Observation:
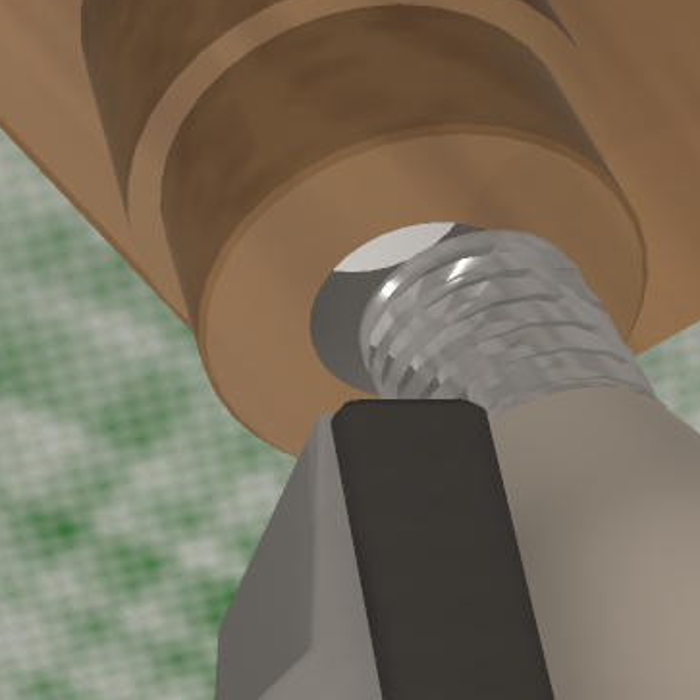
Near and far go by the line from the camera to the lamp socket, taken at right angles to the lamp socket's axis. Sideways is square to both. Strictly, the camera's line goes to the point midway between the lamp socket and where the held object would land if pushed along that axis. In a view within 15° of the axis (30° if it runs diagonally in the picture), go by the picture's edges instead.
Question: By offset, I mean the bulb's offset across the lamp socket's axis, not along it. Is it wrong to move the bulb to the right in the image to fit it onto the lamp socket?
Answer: Yes

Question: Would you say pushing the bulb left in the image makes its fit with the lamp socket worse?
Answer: No

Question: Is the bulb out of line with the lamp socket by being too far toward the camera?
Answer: Yes

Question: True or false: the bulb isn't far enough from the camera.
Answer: True

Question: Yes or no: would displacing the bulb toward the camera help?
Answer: No

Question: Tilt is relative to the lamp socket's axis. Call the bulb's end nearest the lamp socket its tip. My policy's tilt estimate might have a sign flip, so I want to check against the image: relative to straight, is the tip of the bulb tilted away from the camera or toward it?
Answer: The tip is tilted toward the camera.

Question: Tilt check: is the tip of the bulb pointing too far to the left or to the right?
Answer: left
